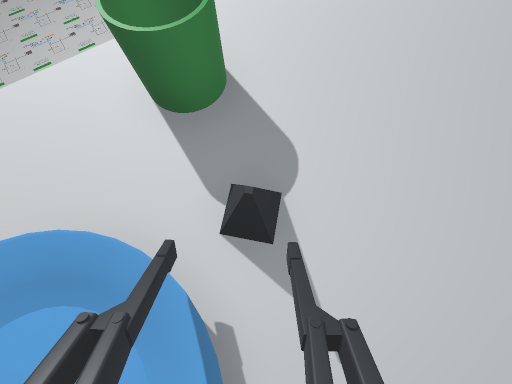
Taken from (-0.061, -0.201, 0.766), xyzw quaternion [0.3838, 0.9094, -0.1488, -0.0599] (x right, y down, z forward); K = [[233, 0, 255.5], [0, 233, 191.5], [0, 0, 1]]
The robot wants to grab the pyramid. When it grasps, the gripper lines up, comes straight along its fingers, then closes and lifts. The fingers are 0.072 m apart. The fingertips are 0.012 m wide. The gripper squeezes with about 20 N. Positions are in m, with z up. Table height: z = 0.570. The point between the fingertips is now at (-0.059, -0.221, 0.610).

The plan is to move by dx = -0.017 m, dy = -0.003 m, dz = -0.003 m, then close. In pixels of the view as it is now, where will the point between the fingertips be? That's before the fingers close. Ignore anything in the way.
(247, 227)

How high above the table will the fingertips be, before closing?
0.037 m

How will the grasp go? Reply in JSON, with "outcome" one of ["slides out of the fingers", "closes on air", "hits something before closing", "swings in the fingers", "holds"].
{"outcome": "closes on air"}

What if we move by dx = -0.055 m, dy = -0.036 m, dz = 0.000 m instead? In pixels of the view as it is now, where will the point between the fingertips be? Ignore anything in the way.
(251, 159)

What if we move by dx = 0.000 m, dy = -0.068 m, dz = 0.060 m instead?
(117, 134)
